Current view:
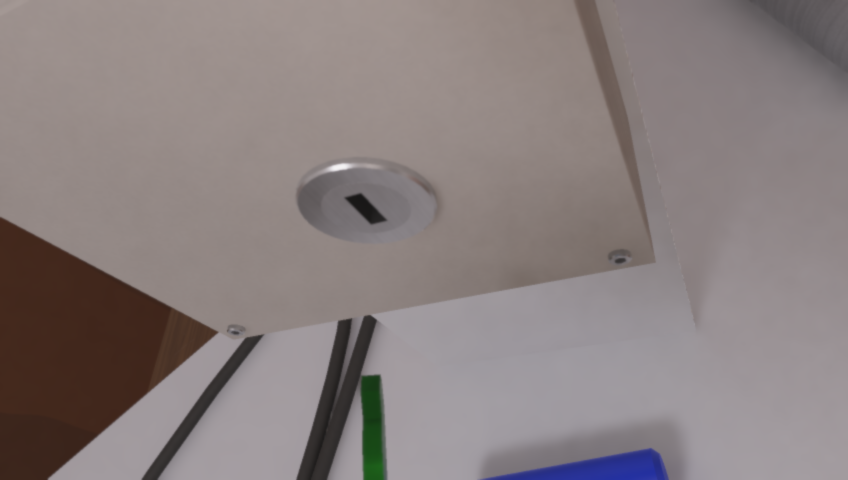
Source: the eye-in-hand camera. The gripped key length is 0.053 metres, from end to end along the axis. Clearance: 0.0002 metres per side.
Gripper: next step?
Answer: Swing the gripped key's rear end 5° to the left, pivoting on its leading end. Roll it 24° anticlockwise, as seen from its rear end. Move the gripped key 3 mm to the left and 4 mm nearer to the camera. Then slide it straight in.

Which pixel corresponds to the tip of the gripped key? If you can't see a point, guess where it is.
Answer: (371, 377)

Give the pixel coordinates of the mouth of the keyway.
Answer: (366, 209)

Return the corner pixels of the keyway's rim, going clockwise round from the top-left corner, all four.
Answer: (343, 197), (361, 192), (387, 220), (370, 224)

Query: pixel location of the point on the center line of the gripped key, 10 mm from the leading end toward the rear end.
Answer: (374, 450)

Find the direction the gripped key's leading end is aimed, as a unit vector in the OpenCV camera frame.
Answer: [-0.07, -0.86, 0.51]

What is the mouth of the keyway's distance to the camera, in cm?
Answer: 9.8 cm

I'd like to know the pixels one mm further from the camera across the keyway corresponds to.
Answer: 3.5

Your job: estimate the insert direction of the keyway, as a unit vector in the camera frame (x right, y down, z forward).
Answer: [0.02, -0.86, 0.51]

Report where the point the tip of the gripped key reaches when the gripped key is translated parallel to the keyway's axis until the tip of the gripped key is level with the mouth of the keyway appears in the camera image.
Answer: (381, 224)

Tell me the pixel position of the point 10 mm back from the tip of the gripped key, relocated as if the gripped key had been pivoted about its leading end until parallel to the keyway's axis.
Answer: (367, 450)
